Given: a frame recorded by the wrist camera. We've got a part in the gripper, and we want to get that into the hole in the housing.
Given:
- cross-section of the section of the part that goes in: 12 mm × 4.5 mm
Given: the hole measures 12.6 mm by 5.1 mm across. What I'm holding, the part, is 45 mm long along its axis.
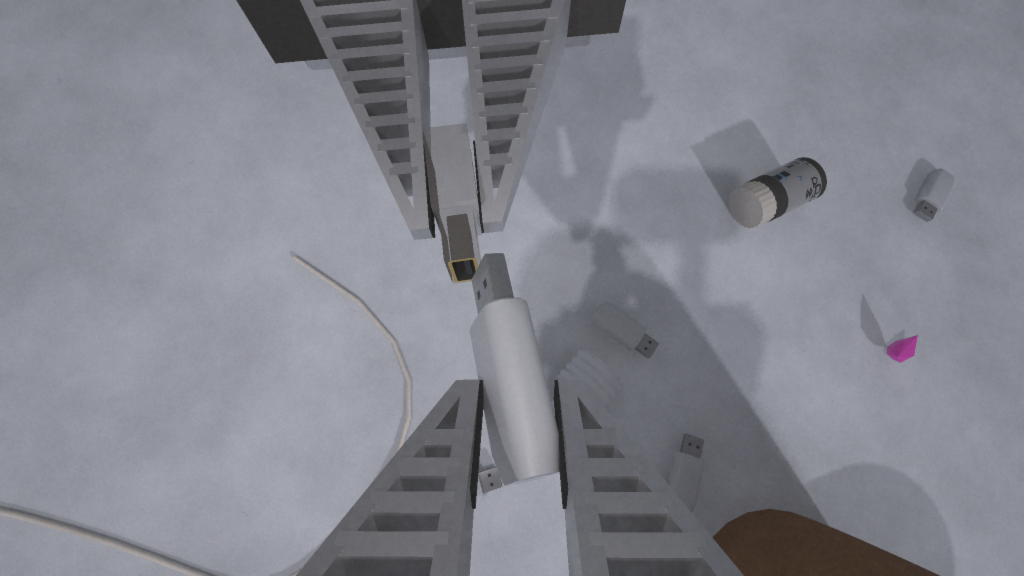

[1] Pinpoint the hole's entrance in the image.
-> (465, 270)

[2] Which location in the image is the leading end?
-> (487, 266)

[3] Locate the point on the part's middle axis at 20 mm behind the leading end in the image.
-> (504, 350)

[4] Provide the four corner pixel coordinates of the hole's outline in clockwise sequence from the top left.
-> (451, 262), (473, 259), (477, 278), (457, 281)

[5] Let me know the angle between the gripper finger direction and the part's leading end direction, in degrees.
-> 33

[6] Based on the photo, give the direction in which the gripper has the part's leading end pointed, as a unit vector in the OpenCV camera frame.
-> [-0.20, -0.89, 0.41]

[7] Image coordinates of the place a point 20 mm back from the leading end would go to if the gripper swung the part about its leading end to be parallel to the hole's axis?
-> (499, 353)

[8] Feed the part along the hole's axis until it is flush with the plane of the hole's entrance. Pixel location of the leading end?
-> (485, 253)

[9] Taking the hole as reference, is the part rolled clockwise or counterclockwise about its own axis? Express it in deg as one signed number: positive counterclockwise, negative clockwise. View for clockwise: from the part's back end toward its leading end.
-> -20

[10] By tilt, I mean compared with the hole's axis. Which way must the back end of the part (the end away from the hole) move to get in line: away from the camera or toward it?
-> Away from the camera

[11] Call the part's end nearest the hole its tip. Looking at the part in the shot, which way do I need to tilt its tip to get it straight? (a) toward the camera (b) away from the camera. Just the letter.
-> a

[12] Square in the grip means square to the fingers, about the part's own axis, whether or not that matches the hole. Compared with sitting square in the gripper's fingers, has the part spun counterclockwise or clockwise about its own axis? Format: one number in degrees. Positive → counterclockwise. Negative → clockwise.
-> -19

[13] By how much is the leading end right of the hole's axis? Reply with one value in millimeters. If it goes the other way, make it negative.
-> 5.2

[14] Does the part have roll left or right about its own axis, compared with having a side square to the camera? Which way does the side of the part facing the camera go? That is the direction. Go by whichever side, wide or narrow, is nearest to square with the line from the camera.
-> Right

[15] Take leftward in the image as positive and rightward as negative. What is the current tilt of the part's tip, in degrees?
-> 3°

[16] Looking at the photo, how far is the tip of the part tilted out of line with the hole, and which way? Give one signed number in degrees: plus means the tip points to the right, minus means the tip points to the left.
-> -3°

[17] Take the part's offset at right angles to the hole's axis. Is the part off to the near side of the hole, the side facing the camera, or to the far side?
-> near
